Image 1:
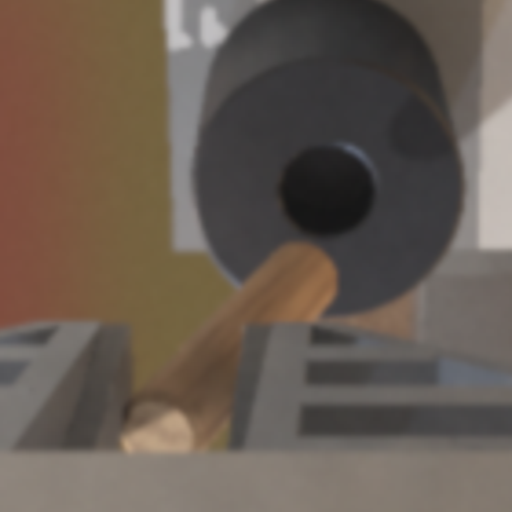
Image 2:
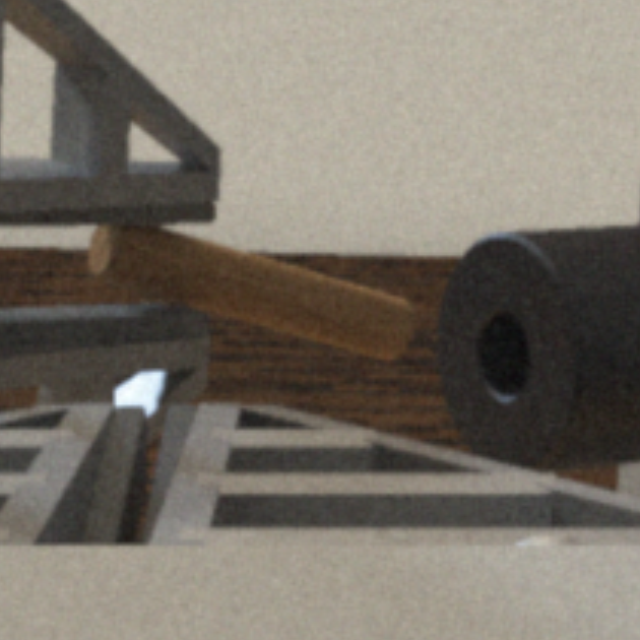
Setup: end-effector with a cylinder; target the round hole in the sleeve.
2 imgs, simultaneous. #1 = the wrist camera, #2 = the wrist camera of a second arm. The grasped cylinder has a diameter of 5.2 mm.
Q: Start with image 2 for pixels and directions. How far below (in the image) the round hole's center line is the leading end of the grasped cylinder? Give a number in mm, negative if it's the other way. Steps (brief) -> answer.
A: Tip at (398, 331), round hole at (502, 355)
Gap along the axis ≈ 8.2 mm
Pushed straight in, it lands at (479, 324)
Its miss has a component of 32.4 px toward the top of the picture
Scale that way ≈ 11.98 px/mm
Offset = 32.4 / 11.98 = 2.7 mm
Answer: -2.7
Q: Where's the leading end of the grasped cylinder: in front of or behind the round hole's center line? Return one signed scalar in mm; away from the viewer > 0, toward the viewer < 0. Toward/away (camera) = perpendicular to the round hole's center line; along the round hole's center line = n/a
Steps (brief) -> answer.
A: Image 2: tip at (398, 331), round hole at (502, 355)
Image 1: tip at (303, 275), round hole at (328, 192)
Let g be the gap along the axis, d the offset away from image 2's camera, and s the offset downward in image 2
s ≈ -2.7 mm
In image 2 it looks 8.4 mm out along the axis: 0.82 g + 0.58 d + 0.01 s = 8.4
In image 1 it looks 5.8 mm out along the axis: 0.31 g + 0.93 d - 0.2 s = 5.8
Solving: g = 8.2 mm, d = 2.9 mm
Answer: 2.9
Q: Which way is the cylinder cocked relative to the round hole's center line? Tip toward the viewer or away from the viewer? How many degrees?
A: 5° away
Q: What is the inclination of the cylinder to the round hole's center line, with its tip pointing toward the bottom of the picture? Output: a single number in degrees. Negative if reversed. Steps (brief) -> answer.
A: Tip at (398, 331)
20 mm back along its center line: (195, 272)
If it were straight, that would be at (181, 348)
The difference has a component of 74.4 px toward the top of the picture
At about 12.95 px/mm, that's 74.4 / 12.95 = 5.7 mm
Its back end leans asin(5.7 / 20) = 17° that way, so its tip points toward the bottom of the picture
Answer: 17
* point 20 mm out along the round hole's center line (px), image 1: (332, 286)
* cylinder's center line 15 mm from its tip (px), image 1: (233, 351)
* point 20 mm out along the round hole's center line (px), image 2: (294, 373)
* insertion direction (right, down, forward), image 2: [0.85, -0.07, 0.52]
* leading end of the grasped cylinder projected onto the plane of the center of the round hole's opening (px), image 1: (303, 237)
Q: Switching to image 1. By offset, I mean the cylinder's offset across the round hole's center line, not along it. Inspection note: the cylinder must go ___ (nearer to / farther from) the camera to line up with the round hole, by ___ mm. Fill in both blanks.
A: Nearer to, 3.5 mm
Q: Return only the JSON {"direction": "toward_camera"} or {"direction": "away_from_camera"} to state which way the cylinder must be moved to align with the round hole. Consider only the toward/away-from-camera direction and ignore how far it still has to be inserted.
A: {"direction": "toward_camera"}
